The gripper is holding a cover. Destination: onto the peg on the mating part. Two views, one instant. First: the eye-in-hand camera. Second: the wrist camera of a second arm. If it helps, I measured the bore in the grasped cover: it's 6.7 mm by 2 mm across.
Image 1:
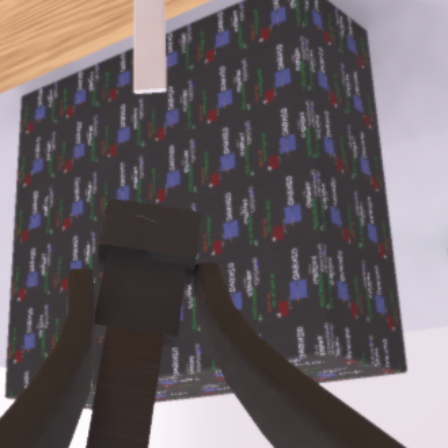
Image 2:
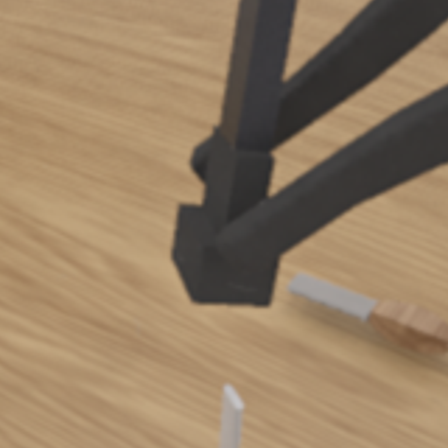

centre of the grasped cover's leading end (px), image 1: (153, 219)
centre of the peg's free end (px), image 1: (150, 90)
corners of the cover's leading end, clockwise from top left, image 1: (107, 197), (202, 211), (196, 241), (106, 227)
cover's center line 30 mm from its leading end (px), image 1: (127, 383)
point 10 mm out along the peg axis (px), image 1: (150, 140)
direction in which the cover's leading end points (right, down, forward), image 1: [0.14, -0.83, 0.54]
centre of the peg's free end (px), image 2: (233, 397)
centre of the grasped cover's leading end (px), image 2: (218, 281)
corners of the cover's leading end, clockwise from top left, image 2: (168, 256), (243, 260), (272, 309), (190, 305)
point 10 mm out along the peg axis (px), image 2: (237, 350)
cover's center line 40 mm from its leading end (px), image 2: (264, 15)
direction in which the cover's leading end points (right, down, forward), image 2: [-0.12, 0.83, 0.54]
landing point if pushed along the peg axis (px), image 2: (211, 401)
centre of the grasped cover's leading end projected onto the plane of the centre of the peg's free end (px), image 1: (152, 100)

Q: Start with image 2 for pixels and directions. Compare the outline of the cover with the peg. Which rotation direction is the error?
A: Clockwise

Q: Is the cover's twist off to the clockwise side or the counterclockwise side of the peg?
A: clockwise

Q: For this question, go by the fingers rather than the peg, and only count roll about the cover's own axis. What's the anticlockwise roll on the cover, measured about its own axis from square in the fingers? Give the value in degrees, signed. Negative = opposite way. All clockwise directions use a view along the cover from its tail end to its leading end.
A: 0

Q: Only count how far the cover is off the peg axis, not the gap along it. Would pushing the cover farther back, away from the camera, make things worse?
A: No

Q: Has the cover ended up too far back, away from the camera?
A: No

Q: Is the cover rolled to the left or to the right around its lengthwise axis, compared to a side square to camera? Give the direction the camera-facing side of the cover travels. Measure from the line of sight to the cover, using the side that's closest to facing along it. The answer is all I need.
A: right

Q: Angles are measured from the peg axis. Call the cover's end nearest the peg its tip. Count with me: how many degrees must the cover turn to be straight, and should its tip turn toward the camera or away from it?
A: 11 degrees, away from the camera.

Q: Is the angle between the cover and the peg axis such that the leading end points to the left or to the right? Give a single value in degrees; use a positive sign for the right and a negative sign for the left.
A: -6

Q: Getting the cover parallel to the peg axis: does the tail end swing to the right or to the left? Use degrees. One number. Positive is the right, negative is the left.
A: -6

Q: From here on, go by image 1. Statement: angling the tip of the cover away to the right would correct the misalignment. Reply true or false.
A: false

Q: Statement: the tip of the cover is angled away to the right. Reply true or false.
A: true

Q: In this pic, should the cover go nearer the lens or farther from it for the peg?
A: Nearer
